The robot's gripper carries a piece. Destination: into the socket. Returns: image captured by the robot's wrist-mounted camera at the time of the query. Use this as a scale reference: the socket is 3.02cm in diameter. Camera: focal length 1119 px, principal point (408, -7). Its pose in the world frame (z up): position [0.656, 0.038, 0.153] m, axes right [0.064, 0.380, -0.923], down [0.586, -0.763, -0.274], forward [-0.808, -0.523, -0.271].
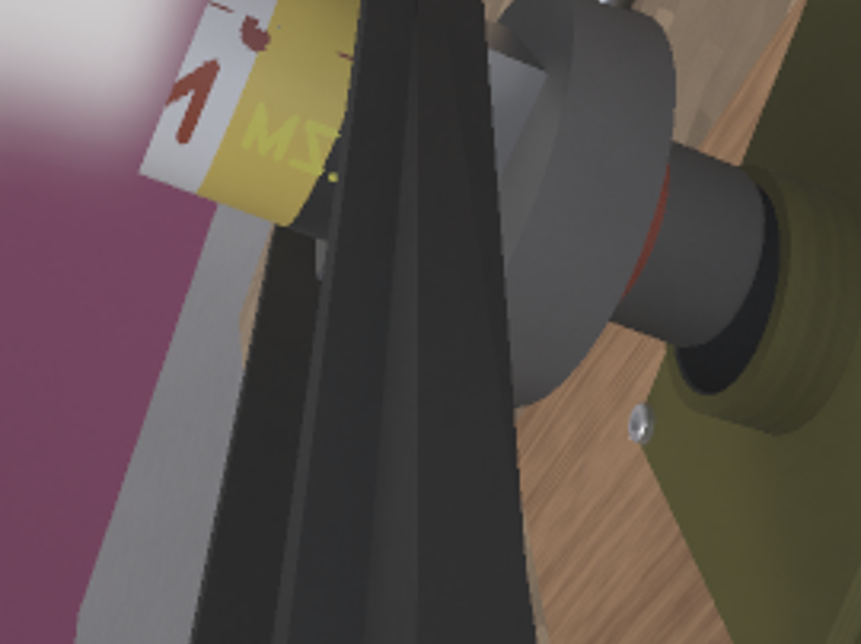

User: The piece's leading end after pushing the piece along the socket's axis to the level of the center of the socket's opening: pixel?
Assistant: (726, 261)

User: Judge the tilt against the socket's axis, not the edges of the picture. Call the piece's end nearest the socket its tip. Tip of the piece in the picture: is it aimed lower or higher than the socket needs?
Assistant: lower

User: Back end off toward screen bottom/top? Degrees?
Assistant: Toward screen top, 4°

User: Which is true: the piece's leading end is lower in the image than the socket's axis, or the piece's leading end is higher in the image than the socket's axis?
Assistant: Higher

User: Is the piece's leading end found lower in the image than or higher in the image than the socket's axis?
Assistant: Higher

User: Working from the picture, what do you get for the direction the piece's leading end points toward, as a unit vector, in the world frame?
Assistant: [0.15, -0.02, -0.99]

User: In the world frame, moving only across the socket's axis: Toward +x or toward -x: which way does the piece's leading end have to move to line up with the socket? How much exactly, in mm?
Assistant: +x, 2.7 mm

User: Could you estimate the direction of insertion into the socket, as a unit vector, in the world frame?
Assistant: [0.14, 0.06, -0.99]

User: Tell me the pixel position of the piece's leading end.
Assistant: (711, 257)

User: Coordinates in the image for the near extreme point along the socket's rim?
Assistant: (771, 301)

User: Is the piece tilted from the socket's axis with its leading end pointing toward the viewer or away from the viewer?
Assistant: Away

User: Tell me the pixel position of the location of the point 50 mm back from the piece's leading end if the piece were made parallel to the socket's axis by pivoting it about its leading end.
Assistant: (387, 158)

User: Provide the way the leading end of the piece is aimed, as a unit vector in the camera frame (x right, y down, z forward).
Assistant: [0.91, 0.37, 0.16]

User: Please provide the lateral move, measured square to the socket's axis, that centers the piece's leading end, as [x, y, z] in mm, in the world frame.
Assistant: [2.7, -2.2, 0.3]

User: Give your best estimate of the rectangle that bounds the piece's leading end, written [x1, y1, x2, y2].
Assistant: [664, 172, 764, 344]

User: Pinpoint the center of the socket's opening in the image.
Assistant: (722, 285)

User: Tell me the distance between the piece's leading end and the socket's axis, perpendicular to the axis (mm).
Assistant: 3.5 mm
